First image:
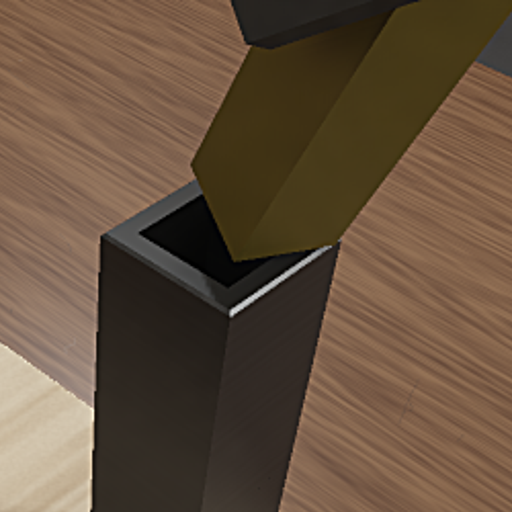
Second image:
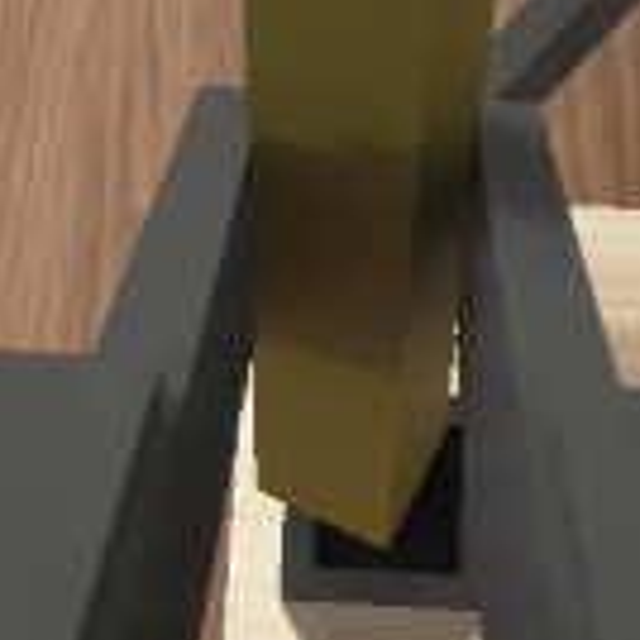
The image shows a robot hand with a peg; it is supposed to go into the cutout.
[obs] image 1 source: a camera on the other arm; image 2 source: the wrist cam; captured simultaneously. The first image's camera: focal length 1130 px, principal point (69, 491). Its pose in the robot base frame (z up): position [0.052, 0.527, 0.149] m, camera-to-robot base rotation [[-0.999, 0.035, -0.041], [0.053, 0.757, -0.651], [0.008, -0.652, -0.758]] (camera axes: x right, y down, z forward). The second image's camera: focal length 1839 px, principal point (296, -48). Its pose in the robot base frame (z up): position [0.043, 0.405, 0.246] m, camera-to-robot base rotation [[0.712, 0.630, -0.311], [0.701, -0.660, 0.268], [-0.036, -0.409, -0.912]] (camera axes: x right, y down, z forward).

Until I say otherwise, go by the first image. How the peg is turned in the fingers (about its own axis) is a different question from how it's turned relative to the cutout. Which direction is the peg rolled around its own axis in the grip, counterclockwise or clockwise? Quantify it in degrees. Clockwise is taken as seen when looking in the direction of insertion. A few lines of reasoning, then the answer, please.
Across its bottom, its midline runs from (240, 166) to (280, 252)
Square in the fingers, that would run from (224, 171) to (296, 246)
So it's rolled about 22° clockwise
So: clockwise, 22 deg

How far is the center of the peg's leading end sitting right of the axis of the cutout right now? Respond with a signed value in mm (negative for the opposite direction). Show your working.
Bottom at (260, 208), cutout at (221, 234)
Gap along the axis ≈ 2.8 mm
Pushed straight in, it lands at (256, 229)
Its miss has a component of 34.6 px right
Scale that way ≈ 8.97 px/mm
Offset = 34.6 / 8.97 = 3.9 mm
So: 3.9

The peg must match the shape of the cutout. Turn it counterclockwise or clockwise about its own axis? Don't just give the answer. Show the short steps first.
Across its bottom, its midline runs from (240, 166) to (280, 252)
Matched to the cutout, that would run from (224, 171) to (296, 246)
So it's rolled about 22° clockwise
So: counterclockwise

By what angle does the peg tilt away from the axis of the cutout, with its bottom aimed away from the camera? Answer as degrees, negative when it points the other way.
13

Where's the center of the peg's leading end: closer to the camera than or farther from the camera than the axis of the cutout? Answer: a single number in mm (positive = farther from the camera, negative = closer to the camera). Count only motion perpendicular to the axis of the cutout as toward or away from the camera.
1.7

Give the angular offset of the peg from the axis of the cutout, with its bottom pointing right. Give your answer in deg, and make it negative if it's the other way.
-16

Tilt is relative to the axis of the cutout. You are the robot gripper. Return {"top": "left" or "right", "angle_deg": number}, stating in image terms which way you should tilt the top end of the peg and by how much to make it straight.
{"top": "left", "angle_deg": 16}
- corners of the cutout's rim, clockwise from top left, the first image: (137, 233), (215, 185), (305, 235), (227, 288)
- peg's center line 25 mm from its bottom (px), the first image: (368, 37)
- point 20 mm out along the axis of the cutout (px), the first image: (243, 67)
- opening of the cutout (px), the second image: (389, 495)
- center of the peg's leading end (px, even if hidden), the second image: (350, 463)
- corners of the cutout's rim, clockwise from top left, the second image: (320, 417), (463, 425), (460, 575), (312, 567)
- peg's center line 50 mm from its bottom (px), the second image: (368, 106)
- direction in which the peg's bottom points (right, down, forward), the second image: [0.00, 0.71, 0.71]
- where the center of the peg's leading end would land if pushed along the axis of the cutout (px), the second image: (351, 468)

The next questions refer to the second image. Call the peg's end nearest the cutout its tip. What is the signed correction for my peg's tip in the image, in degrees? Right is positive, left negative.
2°

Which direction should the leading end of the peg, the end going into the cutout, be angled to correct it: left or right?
right
